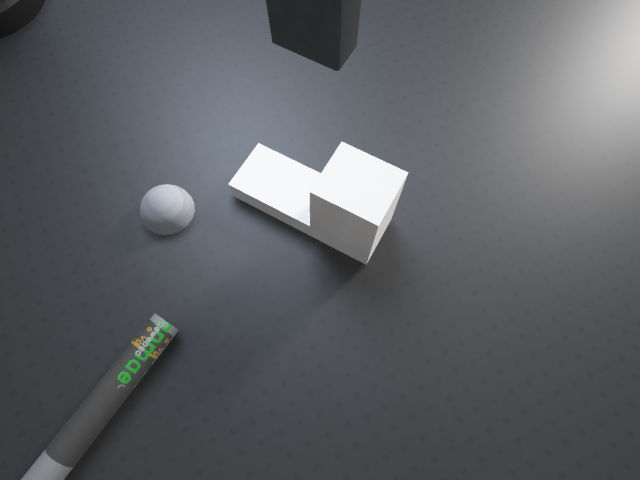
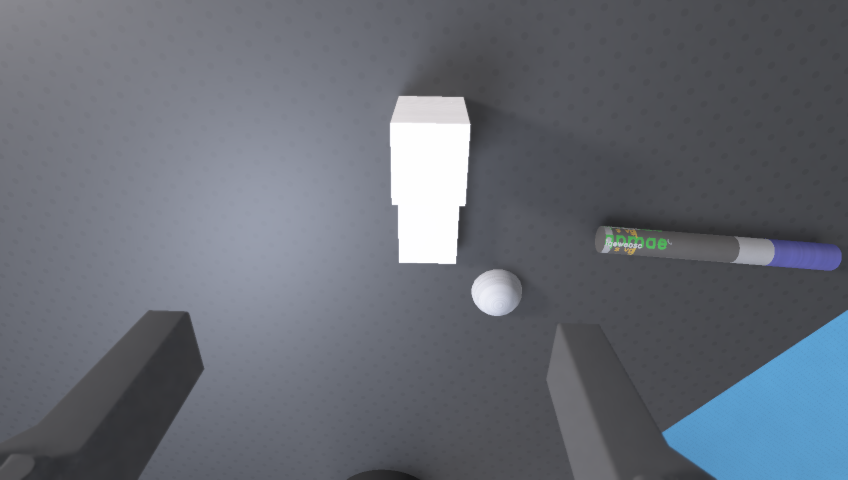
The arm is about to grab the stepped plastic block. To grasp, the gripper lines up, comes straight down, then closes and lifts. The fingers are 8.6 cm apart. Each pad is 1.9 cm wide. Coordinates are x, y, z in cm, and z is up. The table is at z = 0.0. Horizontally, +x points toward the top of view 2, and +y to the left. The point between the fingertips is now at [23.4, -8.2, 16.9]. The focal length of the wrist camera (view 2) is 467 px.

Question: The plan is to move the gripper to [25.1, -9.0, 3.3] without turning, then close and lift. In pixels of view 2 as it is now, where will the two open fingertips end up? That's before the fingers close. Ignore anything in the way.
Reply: [333, 124] and [512, 129]

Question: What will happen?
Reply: It's held firmly, and lifts cleanly.

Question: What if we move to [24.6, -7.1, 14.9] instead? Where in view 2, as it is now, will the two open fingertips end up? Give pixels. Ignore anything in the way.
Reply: [182, 257] and [500, 267]

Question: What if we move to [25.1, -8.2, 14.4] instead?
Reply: [224, 231] and [539, 241]

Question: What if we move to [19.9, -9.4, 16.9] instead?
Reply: [272, 440] and [581, 450]

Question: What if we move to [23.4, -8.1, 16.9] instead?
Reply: [195, 342] and [549, 353]
